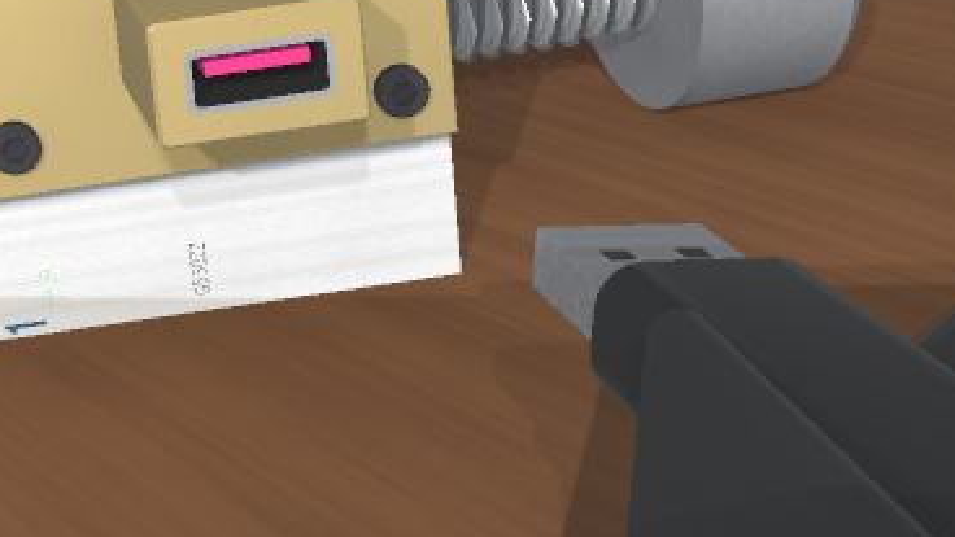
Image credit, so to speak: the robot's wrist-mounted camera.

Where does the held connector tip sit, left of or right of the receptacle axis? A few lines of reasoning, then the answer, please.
Tip at (615,254), receptacle at (260,73)
Gap along the axis ≈ 42.7 mm
Pushed straight in, it lands at (424,76)
Its miss has a component of 164.7 px right
Scale that way ≈ 11.02 px/mm
Offset = 164.7 / 11.02 = 14.9 mm
Answer: right

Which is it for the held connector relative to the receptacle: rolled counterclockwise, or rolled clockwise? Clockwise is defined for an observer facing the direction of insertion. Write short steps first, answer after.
Across its tip, its midline runs from (612,284) to (618,224)
Matched to the receptacle, that would run from (617,283) to (613,224)
So it's rolled about 8° clockwise
Answer: clockwise

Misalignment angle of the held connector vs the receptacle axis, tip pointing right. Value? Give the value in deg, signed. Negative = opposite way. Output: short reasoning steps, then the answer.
Tip at (615,254)
30 mm back along its center line: (855,451)
If it were straight, that would be at (829,453)
The difference has a component of 26.5 px right
At about 17.52 px/mm, that's 26.5 / 17.52 = 1.5 mm
Its rear end leans asin(1.5 / 30) = 3° that way, so its tip points left
Answer: -3

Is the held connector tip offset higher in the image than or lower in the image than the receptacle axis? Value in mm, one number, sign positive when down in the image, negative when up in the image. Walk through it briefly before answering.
Tip at (615,254), receptacle at (260,73)
Gap along the axis ≈ 42.7 mm
Pushed straight in, it lands at (424,76)
Its miss has a component of 3.6 px down in the image
Scale that way ≈ 10.64 px/mm
Offset = 3.6 / 10.64 = 0.3 mm
Answer: 0.3

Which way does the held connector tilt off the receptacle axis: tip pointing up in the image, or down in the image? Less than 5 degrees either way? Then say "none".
none
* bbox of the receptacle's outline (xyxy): [190, 38, 330, 108]
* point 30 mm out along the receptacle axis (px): (353,188)
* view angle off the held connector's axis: 33 degrees
